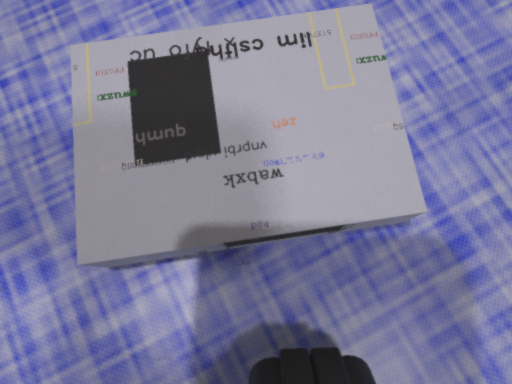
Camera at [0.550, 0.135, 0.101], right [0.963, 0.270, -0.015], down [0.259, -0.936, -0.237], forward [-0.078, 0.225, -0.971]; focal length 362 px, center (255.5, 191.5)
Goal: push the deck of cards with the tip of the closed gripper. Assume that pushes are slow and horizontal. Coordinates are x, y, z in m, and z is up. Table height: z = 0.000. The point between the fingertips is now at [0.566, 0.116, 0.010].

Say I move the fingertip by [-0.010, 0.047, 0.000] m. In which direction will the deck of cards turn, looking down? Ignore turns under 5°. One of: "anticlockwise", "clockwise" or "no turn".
anticlockwise
